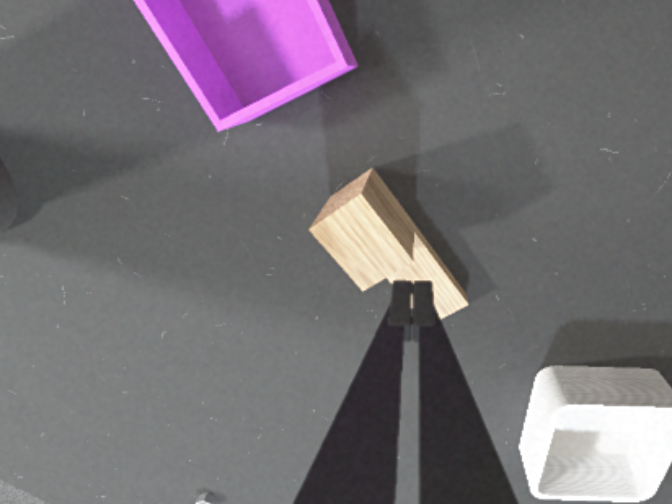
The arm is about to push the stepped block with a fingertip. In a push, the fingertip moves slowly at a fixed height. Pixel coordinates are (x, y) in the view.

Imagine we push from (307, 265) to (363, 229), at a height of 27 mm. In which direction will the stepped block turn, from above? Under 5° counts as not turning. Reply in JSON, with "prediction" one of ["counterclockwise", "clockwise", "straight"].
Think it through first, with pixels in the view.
In the view, it goes mostly right.
The center of mass is at (384, 241). Projected to the push's height, it's at (383, 246).
The push's line passes above the center of mass.
Pushing right, above the center of mass, turns it clockwise.
Answer: {"prediction": "clockwise"}
